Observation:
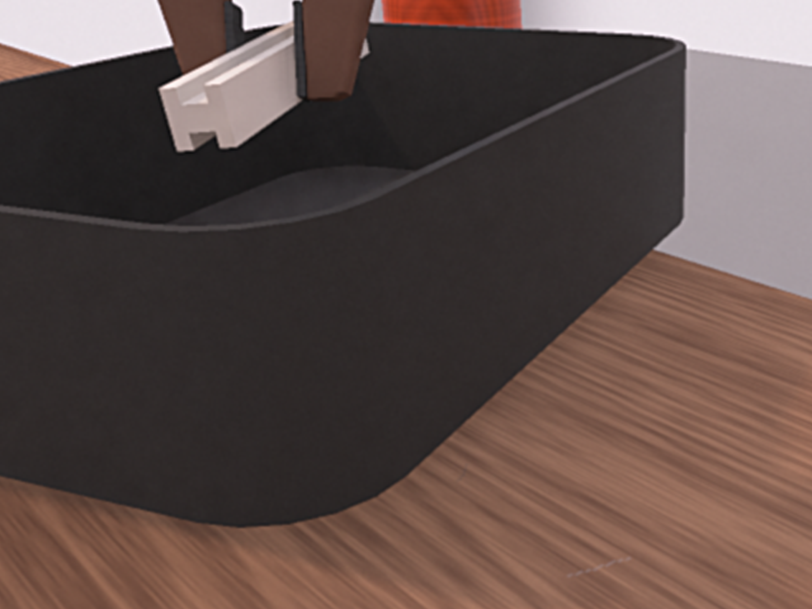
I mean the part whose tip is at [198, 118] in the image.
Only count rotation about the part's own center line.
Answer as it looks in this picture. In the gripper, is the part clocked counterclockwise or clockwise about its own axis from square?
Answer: Counterclockwise
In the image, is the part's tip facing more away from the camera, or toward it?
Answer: Toward
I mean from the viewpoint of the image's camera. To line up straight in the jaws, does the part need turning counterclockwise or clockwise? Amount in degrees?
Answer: Clockwise, 4.7°
